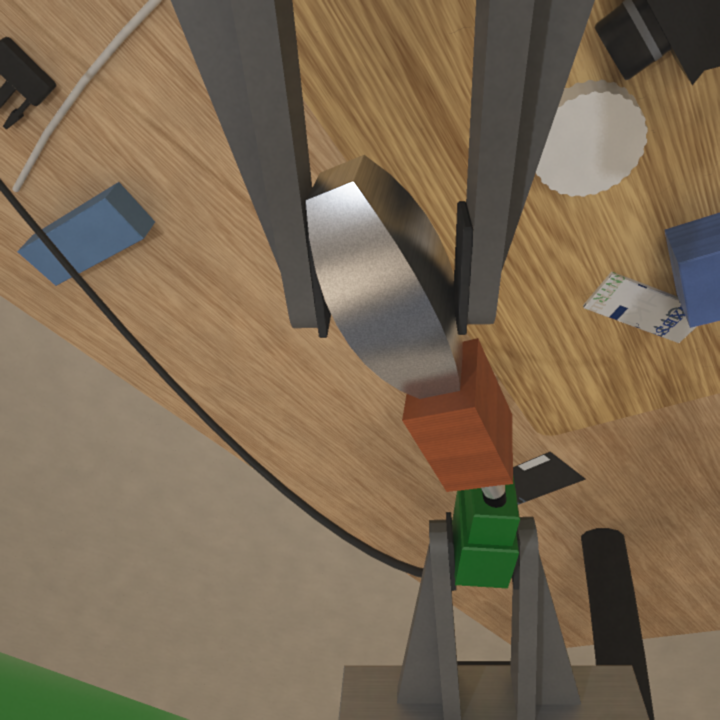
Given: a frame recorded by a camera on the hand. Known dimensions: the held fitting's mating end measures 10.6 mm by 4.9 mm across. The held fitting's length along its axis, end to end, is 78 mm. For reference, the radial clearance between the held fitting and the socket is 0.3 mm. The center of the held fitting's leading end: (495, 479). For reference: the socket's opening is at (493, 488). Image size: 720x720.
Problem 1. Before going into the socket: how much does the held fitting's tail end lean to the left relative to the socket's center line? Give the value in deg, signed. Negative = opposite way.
24.4

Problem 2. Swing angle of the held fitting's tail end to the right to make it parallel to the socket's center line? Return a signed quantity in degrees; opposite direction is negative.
24.4

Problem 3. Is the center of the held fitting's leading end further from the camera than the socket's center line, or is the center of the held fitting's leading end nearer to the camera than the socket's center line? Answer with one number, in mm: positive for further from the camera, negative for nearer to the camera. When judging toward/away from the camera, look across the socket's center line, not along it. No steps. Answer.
-3.6

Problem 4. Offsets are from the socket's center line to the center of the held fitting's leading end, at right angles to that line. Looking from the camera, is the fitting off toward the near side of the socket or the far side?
Near side

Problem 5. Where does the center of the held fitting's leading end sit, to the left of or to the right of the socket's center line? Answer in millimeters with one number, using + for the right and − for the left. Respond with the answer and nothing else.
0.0

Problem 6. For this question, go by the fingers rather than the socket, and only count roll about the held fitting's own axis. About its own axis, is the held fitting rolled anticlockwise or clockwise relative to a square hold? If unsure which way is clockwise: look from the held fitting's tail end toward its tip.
Clockwise

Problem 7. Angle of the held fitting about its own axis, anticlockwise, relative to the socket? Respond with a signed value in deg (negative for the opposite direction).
-6.6

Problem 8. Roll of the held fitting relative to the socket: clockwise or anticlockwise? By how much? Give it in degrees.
Clockwise, 6.6 degrees
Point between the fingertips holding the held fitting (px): (392, 320)
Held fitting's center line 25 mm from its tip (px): (457, 408)
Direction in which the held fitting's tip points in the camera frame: [0.43, 0.70, 0.57]
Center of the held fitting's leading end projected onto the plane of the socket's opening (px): (490, 500)
